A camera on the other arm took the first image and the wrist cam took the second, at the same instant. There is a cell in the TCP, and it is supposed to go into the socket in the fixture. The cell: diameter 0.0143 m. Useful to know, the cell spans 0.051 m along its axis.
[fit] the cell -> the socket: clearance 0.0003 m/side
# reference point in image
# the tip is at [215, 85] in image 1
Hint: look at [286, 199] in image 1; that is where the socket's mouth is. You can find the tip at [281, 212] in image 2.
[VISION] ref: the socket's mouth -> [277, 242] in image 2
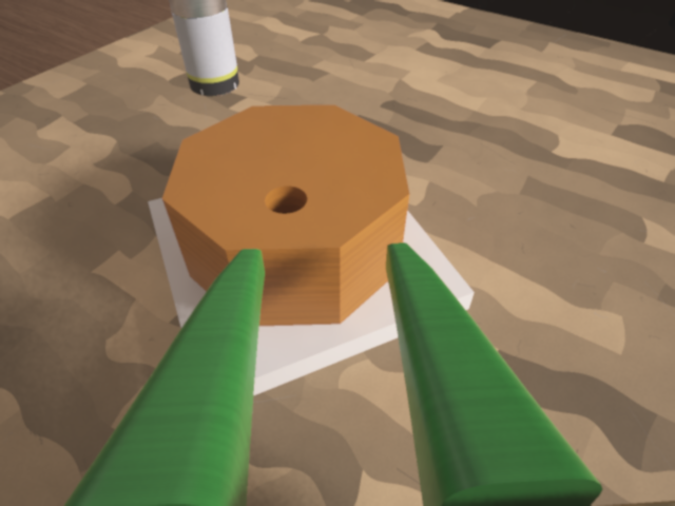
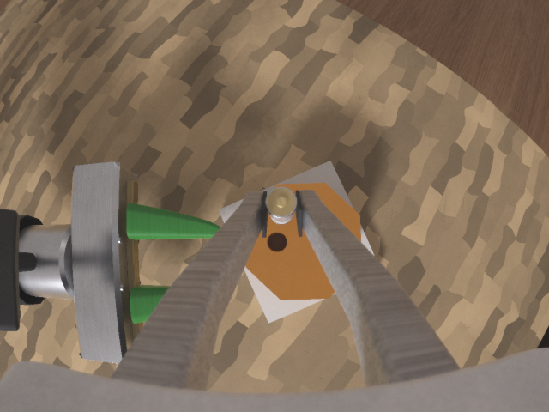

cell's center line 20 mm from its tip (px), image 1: [200, 14]
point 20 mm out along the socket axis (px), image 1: [281, 152]
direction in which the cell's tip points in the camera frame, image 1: [-0.01, 0.70, 0.72]
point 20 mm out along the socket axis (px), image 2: [276, 242]
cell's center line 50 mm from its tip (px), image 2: [281, 202]
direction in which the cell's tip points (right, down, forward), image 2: [0.03, 0.12, 0.99]
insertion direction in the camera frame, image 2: [0.03, 0.12, 0.99]
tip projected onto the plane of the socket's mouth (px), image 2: [282, 218]
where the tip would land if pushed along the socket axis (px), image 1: [237, 192]
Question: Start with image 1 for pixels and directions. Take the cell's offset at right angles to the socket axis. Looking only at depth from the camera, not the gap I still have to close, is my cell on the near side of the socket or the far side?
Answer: It's on the far side.
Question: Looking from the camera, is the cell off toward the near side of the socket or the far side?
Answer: Far side
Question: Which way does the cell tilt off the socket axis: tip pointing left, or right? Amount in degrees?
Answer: 0°
